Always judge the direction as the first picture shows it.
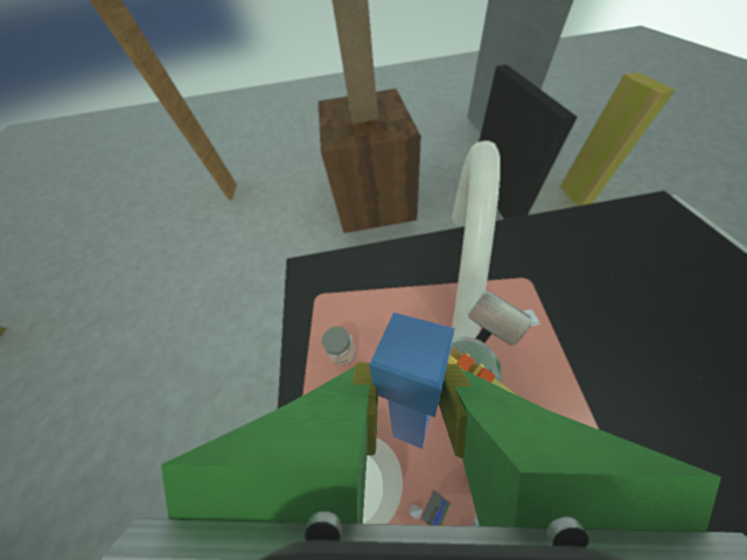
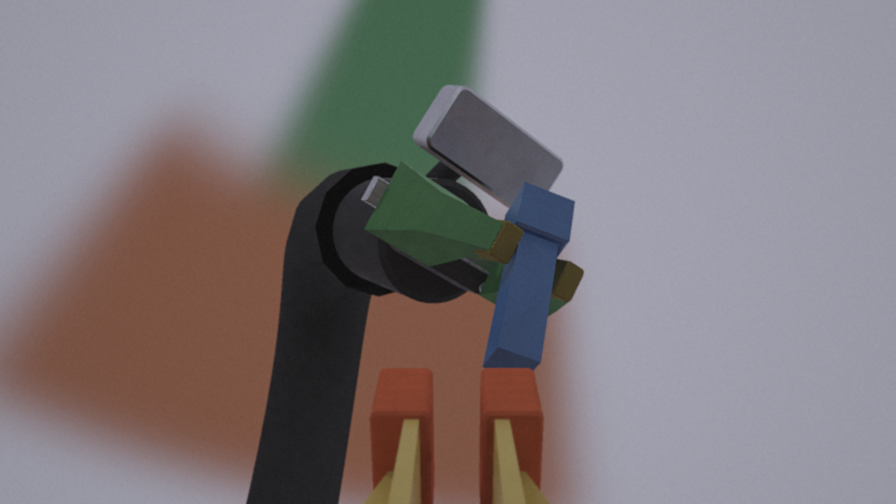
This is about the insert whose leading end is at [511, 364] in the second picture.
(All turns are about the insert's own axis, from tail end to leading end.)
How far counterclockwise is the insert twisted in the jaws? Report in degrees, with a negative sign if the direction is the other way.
-21
